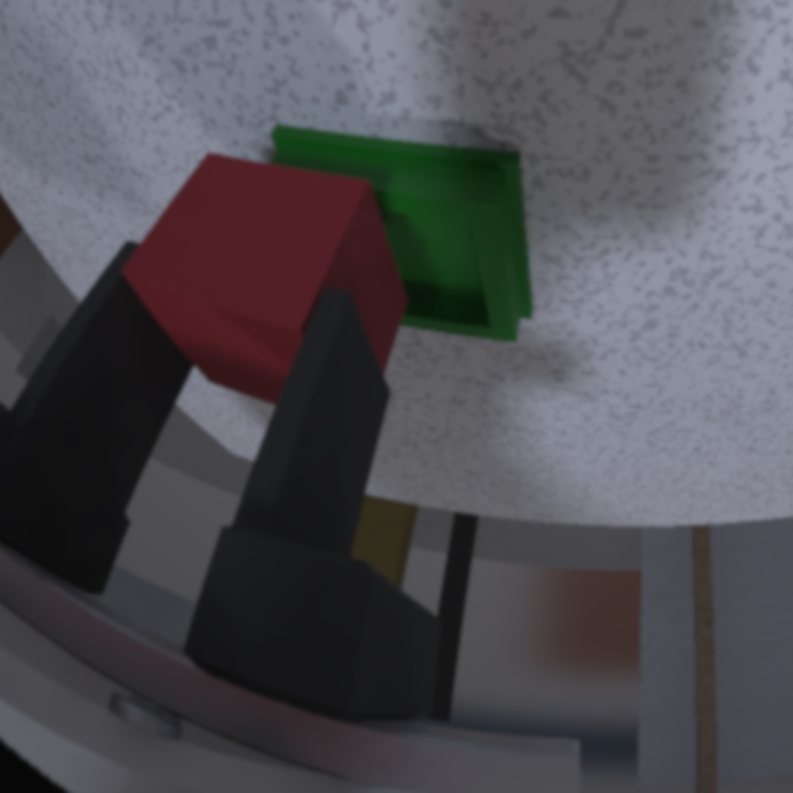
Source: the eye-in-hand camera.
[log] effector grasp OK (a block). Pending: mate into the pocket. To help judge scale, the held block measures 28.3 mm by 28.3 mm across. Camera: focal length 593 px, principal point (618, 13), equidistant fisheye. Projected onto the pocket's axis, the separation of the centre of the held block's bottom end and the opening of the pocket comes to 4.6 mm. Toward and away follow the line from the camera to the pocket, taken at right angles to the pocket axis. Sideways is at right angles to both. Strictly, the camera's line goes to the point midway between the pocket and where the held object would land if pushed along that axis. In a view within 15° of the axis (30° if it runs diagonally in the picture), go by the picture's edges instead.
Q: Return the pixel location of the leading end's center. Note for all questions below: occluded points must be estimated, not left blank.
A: (308, 232)
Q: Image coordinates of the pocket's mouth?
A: (396, 269)
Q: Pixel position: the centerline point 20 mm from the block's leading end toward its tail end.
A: (257, 334)
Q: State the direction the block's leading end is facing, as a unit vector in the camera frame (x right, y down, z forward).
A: [0.03, -0.47, 0.88]
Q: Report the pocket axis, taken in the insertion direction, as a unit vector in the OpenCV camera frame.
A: [0.03, -0.47, 0.88]
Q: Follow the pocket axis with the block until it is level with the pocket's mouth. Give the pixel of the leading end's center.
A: (319, 212)
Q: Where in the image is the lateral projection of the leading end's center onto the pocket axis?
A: (388, 290)
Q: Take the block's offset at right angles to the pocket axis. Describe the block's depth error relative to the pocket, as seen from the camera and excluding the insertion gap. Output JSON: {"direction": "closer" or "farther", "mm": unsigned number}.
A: {"direction": "closer", "mm": 5.3}
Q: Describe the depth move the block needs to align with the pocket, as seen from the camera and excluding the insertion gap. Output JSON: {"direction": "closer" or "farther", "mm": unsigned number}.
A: {"direction": "farther", "mm": 5.3}
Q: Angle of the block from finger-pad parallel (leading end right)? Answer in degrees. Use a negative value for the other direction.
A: +3
